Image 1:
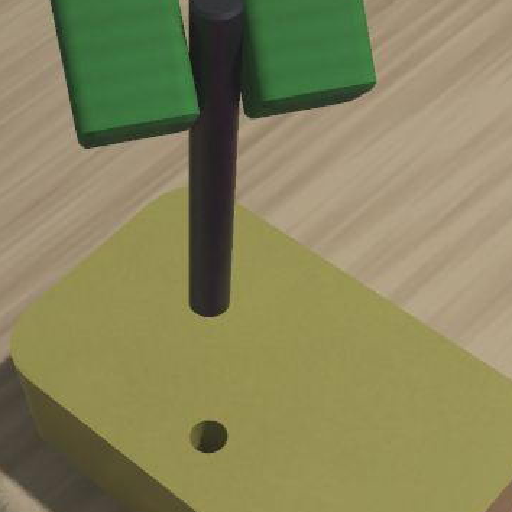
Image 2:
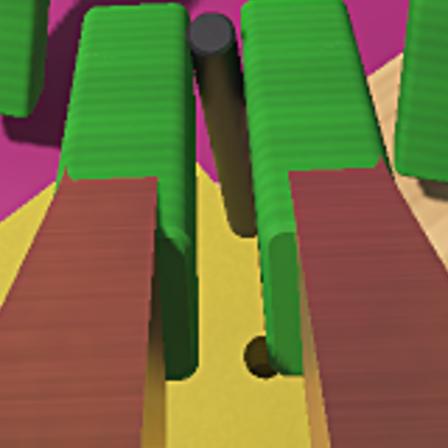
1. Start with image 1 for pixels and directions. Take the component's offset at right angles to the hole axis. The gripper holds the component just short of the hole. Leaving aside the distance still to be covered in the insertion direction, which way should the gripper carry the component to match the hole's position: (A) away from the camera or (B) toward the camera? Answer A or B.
A
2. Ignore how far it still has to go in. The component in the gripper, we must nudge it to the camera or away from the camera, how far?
Away from the camera, 2.6 mm.
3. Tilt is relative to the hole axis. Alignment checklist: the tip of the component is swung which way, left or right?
left
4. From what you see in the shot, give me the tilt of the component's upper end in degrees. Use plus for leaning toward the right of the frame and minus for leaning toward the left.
4°
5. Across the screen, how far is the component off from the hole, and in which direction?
1.6 mm to the right
